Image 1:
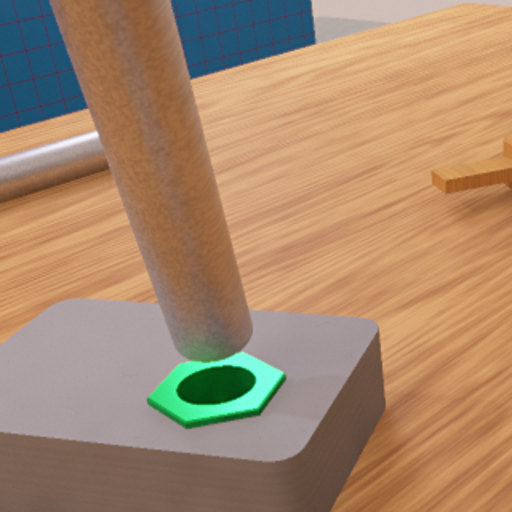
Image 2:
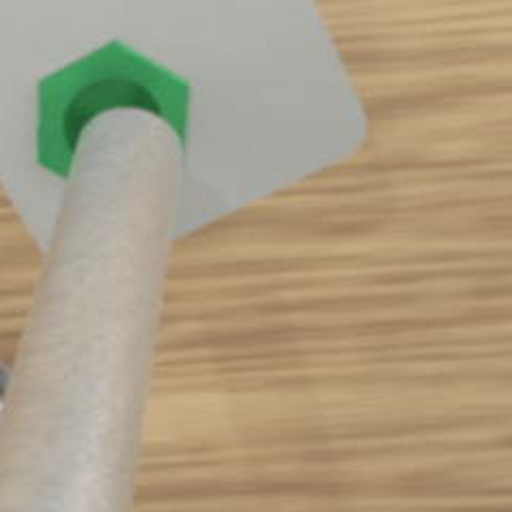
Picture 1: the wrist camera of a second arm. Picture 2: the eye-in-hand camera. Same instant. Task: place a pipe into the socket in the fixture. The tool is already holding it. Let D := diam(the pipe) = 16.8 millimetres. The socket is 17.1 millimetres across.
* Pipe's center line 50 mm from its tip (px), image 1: (150, 127)
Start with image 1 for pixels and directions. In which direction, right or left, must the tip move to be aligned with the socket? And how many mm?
Left, 1.3 mm
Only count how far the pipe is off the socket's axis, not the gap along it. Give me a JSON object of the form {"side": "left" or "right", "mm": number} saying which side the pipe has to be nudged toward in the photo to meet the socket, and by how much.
{"side": "left", "mm": 1.3}
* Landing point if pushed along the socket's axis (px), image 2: (121, 125)
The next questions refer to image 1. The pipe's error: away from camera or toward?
Away from the camera.
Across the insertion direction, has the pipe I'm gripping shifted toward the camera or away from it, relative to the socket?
It has shifted away from the camera.
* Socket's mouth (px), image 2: (112, 125)
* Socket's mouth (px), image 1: (216, 384)
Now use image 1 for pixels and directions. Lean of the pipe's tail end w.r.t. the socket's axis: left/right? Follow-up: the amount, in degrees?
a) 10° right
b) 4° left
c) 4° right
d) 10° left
b
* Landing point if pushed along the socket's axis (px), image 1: (222, 382)
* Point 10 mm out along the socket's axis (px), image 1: (208, 343)
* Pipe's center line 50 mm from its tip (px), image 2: (77, 390)
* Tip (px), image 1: (212, 332)
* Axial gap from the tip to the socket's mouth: 12.0 mm
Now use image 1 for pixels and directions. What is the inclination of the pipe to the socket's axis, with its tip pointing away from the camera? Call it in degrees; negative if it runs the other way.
19
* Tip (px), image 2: (129, 151)
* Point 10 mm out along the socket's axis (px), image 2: (119, 146)
